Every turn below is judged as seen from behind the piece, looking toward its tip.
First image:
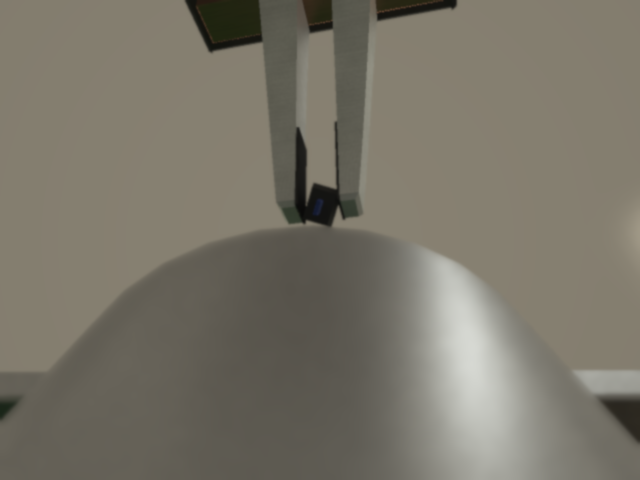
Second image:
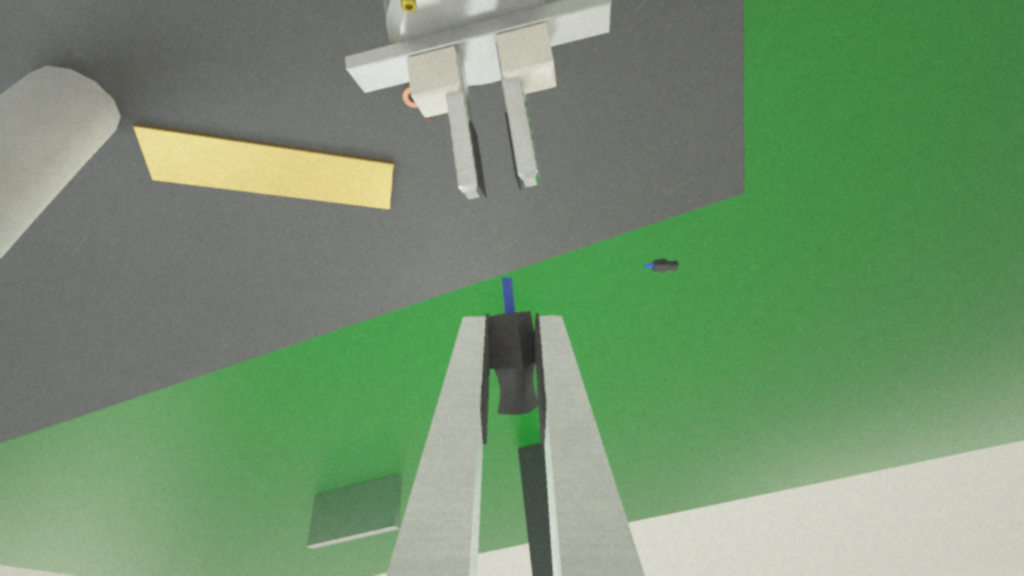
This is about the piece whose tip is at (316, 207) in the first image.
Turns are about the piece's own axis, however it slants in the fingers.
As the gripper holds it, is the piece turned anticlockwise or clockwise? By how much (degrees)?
23° anticlockwise
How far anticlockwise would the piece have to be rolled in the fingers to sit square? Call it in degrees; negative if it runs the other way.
-23
